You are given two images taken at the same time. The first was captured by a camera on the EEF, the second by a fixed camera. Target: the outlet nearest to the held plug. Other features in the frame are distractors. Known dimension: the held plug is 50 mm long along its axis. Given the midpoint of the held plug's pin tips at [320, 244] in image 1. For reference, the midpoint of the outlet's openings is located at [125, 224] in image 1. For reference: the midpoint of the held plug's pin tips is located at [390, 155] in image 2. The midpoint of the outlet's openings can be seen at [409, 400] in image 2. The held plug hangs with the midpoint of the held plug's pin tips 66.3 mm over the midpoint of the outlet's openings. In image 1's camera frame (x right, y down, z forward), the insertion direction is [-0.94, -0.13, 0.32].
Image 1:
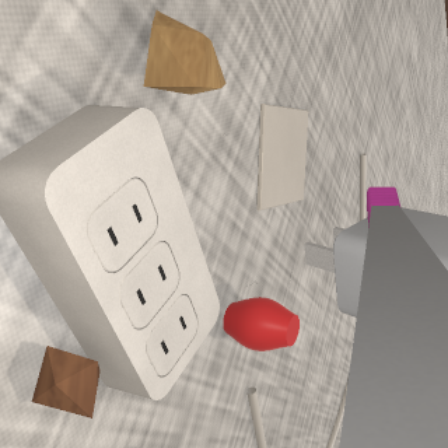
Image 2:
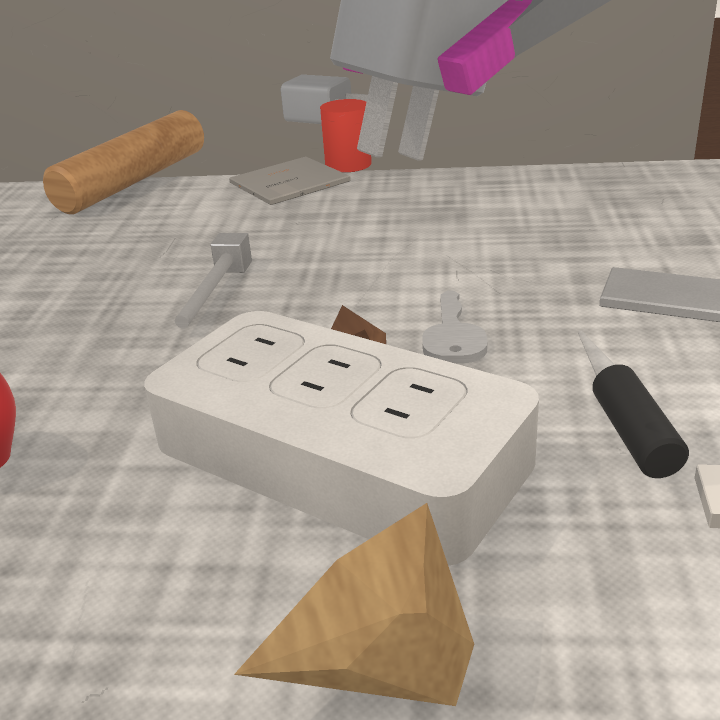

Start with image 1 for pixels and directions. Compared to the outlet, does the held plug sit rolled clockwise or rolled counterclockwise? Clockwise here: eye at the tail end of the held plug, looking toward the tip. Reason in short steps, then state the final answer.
Across its tip, its midline runs from [319, 234] to [321, 254]
Matched to the outlet, that would run from [318, 235] to [323, 253]
So it's rolled about 15° clockwise
Answer: clockwise
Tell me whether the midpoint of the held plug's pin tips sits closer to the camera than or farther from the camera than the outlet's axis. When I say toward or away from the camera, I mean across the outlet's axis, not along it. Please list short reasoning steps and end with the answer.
Image 1: tip at [320, 244], outlet at [125, 224]
Image 2: tip at [390, 155], outlet at [409, 400]
Let g be the gap along the axis, d the offset away from image 1's camera, and s the offset downward in image 1
s ≈ -2.6 mm
In image 1 it looks 52.2 mm out along the axis: 0.76 g + 0.65 d + 0.01 s = 52.2
In image 2 it looks -2.1 mm across the axis (right is positive): -0.96 d - 0.27 s = -2.1
Solving: g = 66.2 mm, d = 2.9 mm
Answer: farther
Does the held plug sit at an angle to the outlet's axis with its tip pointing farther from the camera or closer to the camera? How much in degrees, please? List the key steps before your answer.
Tip at [320, 244]
10 mm back along its center line: [348, 252]
If it were straight, that would be at [353, 249]
The difference has a component of 3.2 px closer to the camera
At about 1.05 px/mm, that's 3.2 / 1.05 = 3.0 mm
Its tail end leans asin(3.0 / 10) = 17° that way, so its tip points farther from the camera
Answer: 17° farther
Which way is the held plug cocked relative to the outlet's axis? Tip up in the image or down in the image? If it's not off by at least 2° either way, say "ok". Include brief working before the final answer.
Tip at [320, 244]
10 mm back along its center line: [348, 252]
If it were straight, that would be at [353, 249]
The difference has a component of 3.5 px down in the image
At about 3.6 px/mm, that's 3.5 / 3.6 = 1.0 mm
Its tail end leans asin(1.0 / 10) = 6° that way, so its tip points up in the image
Answer: up
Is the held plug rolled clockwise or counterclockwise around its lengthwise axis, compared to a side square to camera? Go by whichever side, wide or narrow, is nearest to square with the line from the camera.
counterclockwise
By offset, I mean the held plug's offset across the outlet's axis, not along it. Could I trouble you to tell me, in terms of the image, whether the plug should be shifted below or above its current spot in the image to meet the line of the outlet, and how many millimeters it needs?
Below, 2.6 mm
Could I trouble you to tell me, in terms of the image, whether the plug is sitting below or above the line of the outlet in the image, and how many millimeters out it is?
Above, 2.6 mm
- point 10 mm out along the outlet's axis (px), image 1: [151, 228]
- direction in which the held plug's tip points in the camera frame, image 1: [-0.78, -0.20, 0.59]
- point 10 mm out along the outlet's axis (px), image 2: [408, 368]
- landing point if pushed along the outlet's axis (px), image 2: [401, 408]
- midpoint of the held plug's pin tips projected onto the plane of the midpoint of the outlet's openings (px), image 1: [132, 217]
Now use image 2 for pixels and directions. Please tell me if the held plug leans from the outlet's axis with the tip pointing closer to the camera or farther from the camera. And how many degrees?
10° closer
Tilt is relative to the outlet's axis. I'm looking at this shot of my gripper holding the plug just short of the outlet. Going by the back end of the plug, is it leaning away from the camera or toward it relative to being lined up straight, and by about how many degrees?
Away from the camera, 10°
